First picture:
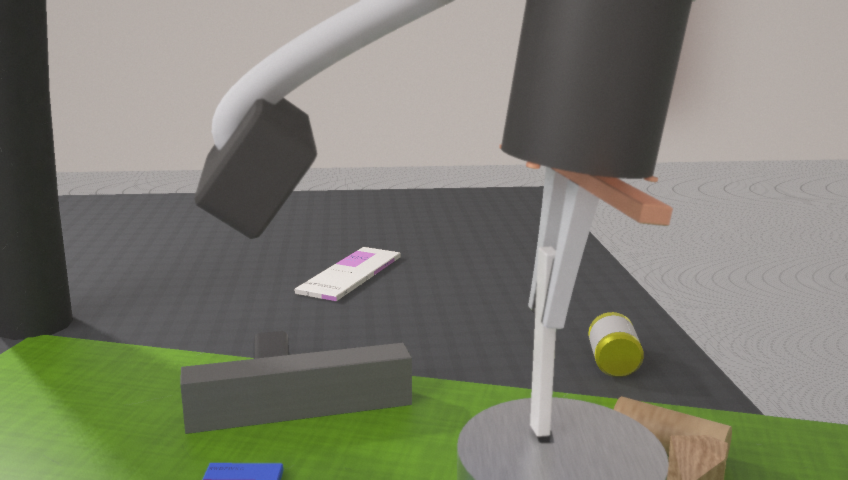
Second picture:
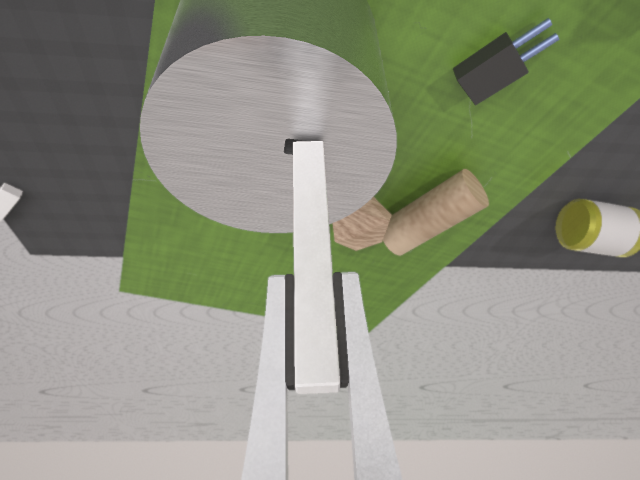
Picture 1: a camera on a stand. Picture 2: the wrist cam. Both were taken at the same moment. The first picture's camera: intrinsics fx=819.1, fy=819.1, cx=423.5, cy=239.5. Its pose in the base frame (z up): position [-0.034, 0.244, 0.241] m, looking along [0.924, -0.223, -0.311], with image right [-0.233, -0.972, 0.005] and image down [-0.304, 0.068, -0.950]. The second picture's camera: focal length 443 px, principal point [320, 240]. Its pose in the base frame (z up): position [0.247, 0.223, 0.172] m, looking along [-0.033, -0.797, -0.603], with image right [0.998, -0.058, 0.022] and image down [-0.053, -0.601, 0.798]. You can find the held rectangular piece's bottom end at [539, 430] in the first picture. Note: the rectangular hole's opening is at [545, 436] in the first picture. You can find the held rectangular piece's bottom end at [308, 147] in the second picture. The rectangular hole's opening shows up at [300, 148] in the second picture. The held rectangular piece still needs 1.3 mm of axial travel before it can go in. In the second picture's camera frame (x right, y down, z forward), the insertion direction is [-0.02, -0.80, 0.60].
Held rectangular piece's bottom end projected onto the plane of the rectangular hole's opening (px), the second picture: [308, 144]
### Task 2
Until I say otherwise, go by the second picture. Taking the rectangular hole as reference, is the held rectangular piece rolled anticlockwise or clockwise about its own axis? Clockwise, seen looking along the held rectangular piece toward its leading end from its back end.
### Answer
Anticlockwise
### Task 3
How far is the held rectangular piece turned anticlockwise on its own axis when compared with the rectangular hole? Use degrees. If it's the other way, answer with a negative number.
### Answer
10
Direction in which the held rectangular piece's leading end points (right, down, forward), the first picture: [0.00, 0.96, 0.29]
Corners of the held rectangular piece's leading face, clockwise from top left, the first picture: [531, 425], [542, 424], [548, 435], [537, 436]
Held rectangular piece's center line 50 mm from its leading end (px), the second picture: [313, 281]
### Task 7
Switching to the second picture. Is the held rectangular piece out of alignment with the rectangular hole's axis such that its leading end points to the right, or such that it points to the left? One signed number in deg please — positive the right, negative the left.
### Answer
-1
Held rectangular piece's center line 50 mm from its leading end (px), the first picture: [545, 316]
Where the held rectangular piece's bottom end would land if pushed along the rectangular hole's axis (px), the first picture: [539, 433]
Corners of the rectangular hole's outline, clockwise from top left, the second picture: [285, 138], [318, 142], [315, 157], [283, 153]
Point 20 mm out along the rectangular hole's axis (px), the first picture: [547, 392]
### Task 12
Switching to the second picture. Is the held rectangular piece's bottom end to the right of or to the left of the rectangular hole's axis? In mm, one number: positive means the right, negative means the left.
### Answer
2.5
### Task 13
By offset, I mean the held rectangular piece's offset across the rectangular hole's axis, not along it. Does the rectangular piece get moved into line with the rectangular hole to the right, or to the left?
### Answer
left
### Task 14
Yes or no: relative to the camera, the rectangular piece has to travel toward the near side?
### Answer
No
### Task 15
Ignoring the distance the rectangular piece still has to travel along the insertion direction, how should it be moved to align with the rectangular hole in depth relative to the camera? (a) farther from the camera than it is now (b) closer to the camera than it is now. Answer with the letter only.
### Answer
a
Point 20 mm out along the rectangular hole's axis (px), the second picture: [300, 193]
